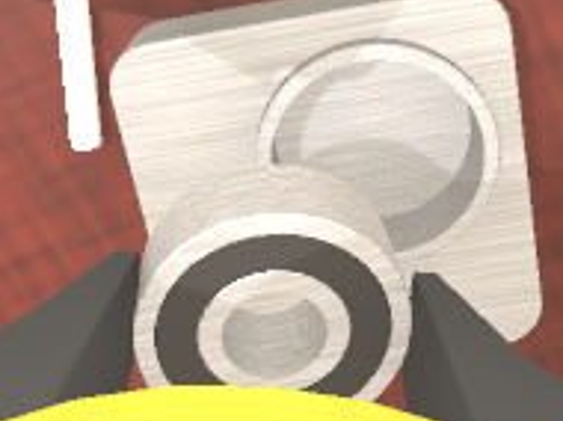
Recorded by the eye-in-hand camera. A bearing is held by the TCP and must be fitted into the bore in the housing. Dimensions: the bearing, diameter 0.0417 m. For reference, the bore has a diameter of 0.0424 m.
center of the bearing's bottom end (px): [268, 274]
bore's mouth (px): [377, 161]
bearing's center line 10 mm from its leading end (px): [272, 315]
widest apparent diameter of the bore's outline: 214 px
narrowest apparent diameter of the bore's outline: 193 px
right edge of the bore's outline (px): [484, 156]
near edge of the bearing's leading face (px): [260, 164]
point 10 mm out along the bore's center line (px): [381, 184]
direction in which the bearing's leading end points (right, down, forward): [-0.08, -0.34, 0.94]
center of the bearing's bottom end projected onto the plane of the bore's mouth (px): [275, 190]
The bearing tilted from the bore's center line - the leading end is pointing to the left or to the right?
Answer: left
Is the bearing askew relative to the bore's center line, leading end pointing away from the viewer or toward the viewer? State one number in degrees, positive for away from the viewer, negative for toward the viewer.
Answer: -4
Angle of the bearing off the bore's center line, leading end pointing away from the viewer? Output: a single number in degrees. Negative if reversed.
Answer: -4
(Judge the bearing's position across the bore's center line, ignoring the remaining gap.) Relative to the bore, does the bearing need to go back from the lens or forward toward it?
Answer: Forward toward the lens, 5.7 mm.
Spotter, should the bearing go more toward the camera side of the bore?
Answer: Yes
